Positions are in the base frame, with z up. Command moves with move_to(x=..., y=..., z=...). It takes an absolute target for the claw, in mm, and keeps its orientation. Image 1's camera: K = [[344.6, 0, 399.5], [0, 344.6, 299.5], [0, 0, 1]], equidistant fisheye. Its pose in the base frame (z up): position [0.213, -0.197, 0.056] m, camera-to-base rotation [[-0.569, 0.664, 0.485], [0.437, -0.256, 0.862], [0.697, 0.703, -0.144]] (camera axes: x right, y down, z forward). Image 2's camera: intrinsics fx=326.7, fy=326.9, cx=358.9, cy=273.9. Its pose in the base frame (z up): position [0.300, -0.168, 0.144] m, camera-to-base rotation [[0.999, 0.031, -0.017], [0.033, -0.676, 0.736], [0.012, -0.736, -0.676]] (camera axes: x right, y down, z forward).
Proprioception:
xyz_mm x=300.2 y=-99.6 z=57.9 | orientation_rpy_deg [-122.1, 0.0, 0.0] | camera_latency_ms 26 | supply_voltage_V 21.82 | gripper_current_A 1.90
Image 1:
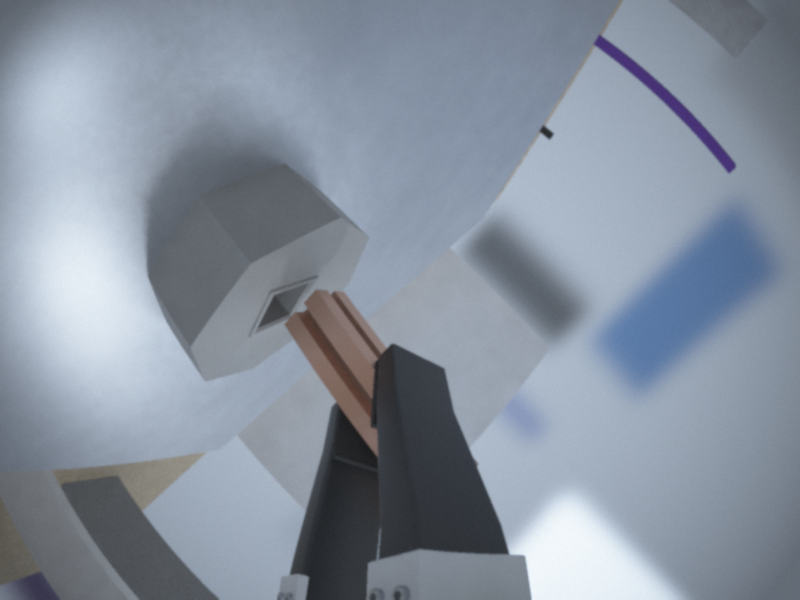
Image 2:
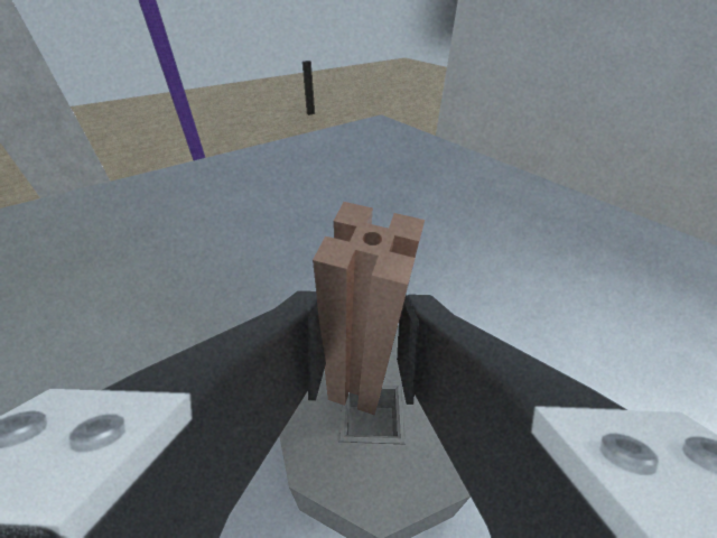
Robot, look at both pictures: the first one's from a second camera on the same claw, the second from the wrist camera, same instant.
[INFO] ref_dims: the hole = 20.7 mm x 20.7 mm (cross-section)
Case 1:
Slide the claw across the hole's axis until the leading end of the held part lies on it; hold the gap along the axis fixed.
move_to(x=306.6, y=-106.3, z=57.9)
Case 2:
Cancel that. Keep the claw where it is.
move_to(x=300.2, y=-99.6, z=57.9)
